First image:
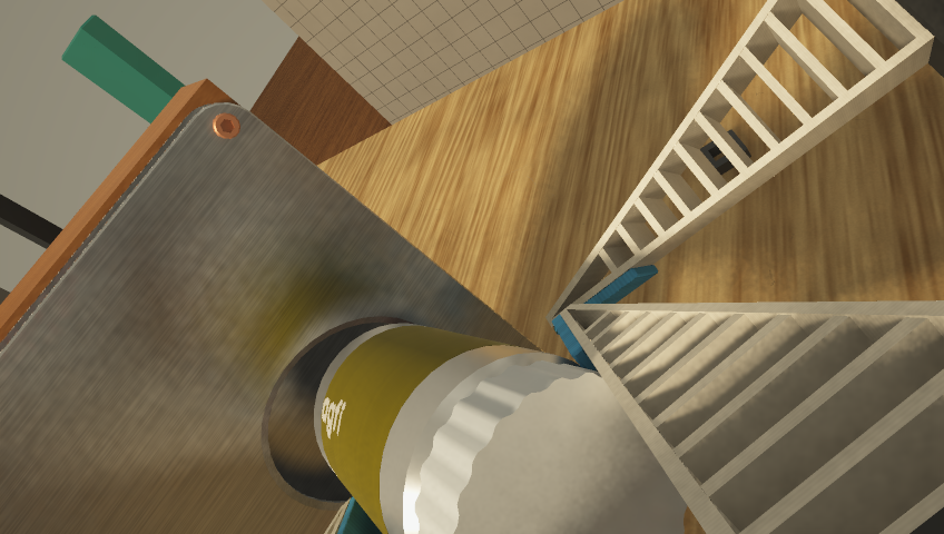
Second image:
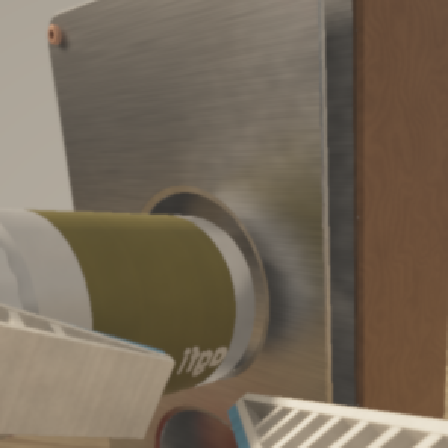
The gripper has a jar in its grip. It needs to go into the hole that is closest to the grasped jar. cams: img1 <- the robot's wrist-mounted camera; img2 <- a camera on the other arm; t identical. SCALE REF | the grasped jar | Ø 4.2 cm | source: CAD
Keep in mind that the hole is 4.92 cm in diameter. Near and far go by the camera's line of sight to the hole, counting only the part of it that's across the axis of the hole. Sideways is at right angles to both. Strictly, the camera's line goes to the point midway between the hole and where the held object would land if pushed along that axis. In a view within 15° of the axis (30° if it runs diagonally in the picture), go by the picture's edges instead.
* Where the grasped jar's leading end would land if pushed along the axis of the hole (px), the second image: (210, 294)

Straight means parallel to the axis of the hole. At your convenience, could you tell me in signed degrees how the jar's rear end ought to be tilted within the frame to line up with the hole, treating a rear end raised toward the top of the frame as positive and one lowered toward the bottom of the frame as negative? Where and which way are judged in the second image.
-9°
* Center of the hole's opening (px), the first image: (366, 415)
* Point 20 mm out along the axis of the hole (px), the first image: (401, 450)
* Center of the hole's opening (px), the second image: (192, 286)
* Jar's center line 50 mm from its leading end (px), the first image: (495, 465)

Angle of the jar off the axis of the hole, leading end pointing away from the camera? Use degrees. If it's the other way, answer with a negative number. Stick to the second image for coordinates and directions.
11

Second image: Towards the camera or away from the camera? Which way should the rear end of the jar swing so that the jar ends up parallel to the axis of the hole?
Away
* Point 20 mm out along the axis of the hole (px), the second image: (133, 306)

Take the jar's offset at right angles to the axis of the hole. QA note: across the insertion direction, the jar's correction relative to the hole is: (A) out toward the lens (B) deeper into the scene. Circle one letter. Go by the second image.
B
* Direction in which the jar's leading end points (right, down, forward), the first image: [-0.46, 0.01, 0.89]
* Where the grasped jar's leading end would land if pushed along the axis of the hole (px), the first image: (384, 395)
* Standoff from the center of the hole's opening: 7 mm
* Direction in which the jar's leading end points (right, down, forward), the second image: [0.67, -0.10, 0.73]

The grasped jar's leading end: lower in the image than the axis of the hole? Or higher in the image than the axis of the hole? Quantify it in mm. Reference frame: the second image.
Lower, 3 mm

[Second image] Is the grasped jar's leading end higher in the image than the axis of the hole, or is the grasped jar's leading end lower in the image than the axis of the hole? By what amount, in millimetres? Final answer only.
Lower, 3 mm
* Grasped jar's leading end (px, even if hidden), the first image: (396, 406)
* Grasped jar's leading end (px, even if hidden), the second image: (190, 301)
